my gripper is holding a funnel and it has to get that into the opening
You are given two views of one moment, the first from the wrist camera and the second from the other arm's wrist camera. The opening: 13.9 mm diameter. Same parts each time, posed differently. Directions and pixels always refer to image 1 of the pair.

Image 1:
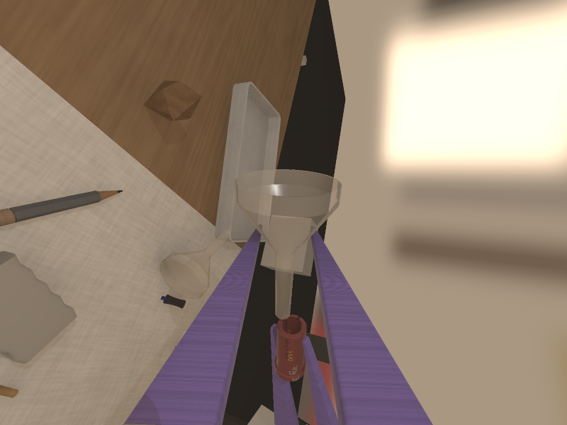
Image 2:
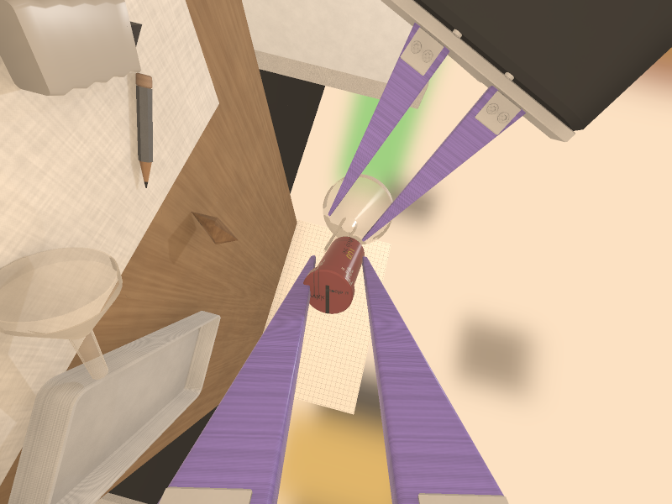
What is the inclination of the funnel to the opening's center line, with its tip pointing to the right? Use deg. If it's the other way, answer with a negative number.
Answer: -1
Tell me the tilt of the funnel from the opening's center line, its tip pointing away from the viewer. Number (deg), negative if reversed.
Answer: -3

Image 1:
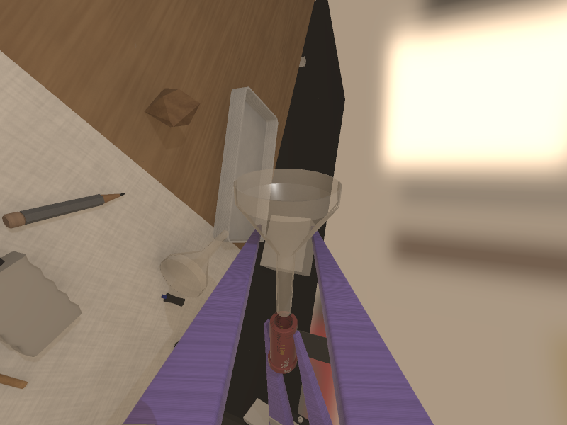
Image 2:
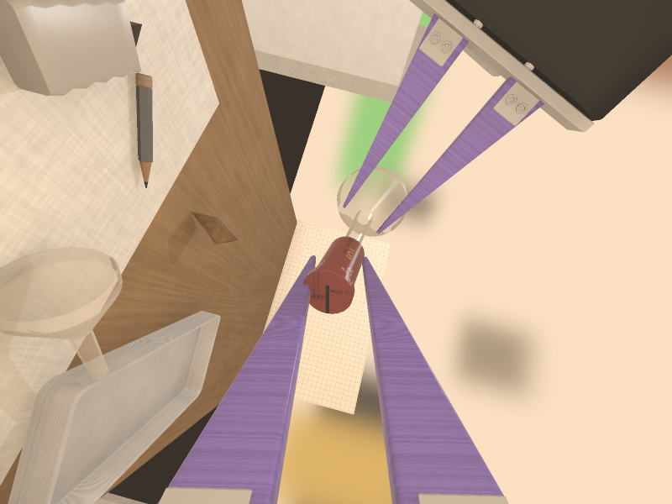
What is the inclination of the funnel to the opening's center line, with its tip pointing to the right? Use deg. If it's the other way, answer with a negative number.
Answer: 0
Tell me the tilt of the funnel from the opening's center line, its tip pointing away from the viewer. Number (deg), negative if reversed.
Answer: 0

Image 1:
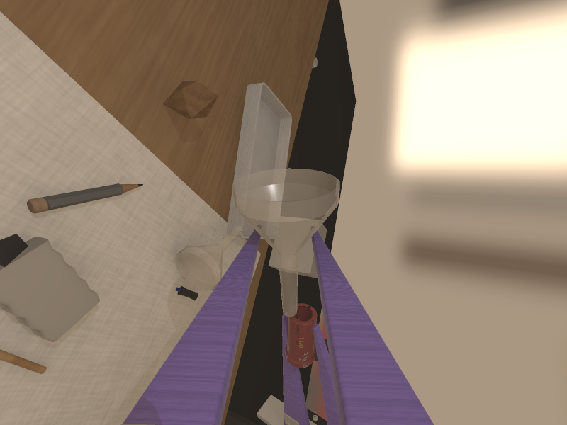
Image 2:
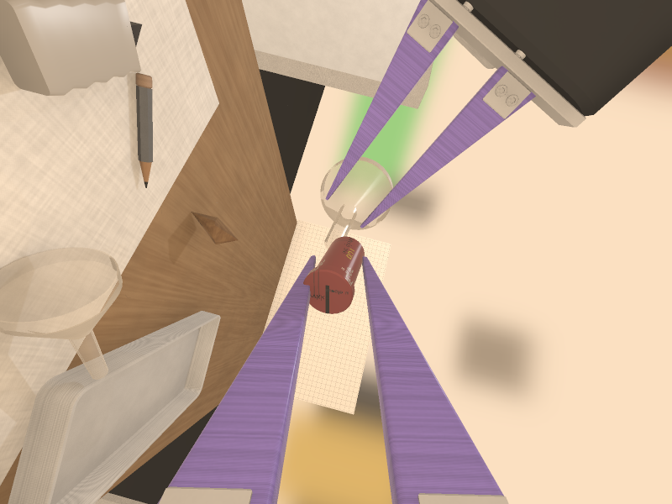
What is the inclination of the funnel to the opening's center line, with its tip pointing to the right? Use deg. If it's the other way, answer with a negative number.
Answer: 3
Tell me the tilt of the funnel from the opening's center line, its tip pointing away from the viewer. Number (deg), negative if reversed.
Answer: 1

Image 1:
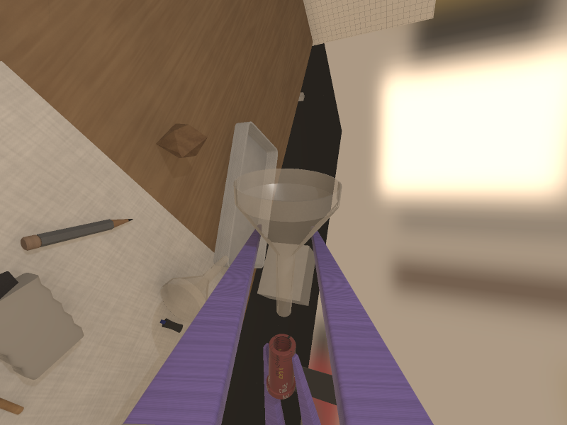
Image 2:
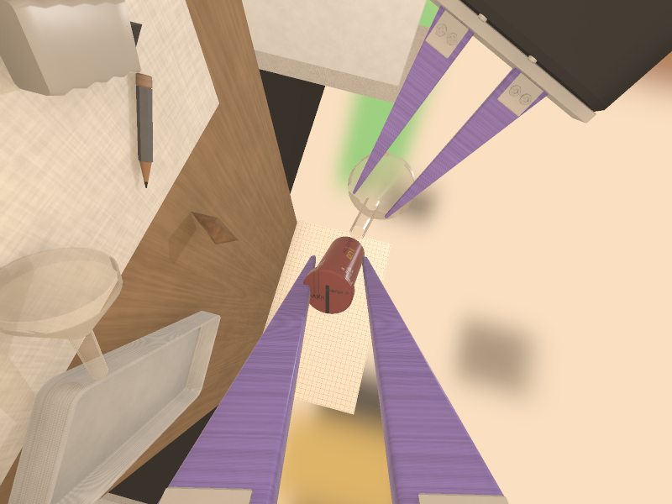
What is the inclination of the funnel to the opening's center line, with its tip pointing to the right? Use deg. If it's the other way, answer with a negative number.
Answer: 0
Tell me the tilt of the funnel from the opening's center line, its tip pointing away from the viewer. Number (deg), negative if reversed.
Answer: 6

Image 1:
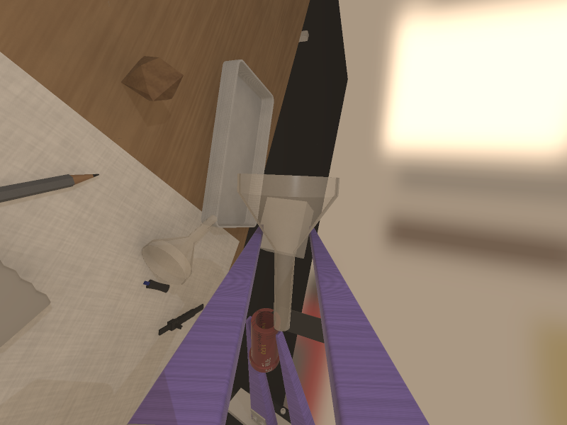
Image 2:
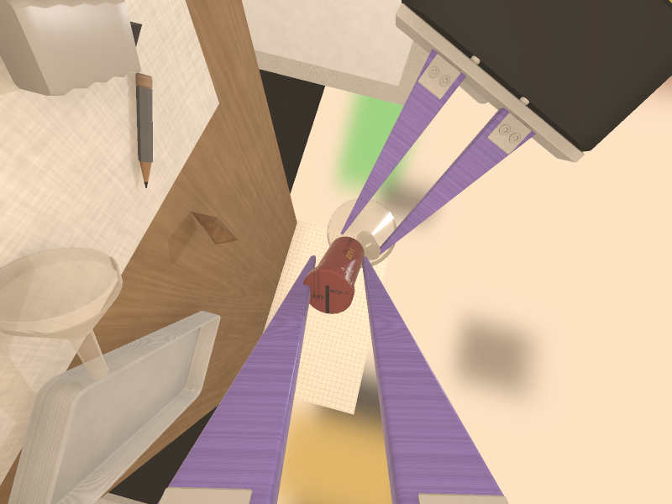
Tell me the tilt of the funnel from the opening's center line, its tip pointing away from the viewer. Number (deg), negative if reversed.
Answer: -20
